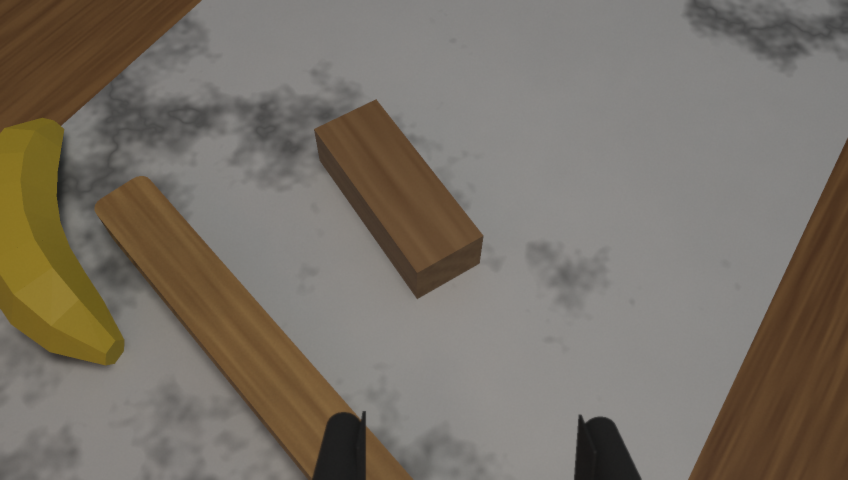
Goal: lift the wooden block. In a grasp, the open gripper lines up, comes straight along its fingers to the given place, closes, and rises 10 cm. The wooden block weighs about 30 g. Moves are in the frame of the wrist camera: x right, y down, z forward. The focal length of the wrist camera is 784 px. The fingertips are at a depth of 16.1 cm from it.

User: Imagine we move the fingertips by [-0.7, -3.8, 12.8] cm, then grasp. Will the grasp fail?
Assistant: Yes

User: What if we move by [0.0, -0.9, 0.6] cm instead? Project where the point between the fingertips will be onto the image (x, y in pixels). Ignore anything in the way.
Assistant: [468, 407]

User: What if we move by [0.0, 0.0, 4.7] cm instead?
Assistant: [459, 409]

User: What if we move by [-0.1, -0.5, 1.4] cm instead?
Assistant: [460, 419]

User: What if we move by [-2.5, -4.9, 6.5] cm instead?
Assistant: [371, 227]
